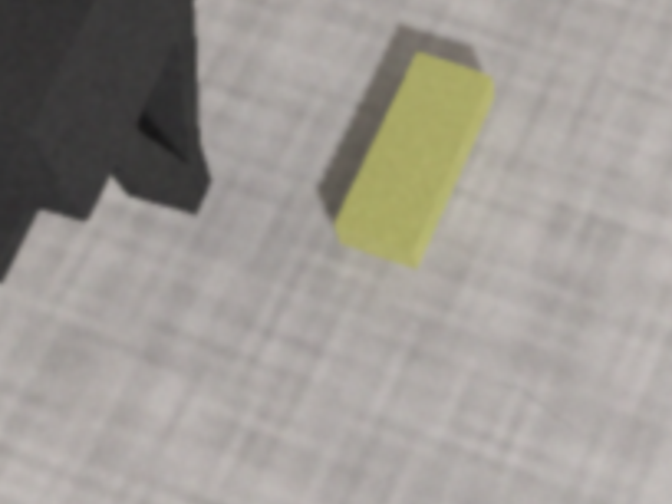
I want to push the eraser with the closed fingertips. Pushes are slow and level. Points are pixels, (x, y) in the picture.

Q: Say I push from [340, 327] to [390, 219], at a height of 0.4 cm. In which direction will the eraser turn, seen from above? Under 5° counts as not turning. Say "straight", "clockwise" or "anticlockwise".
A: straight
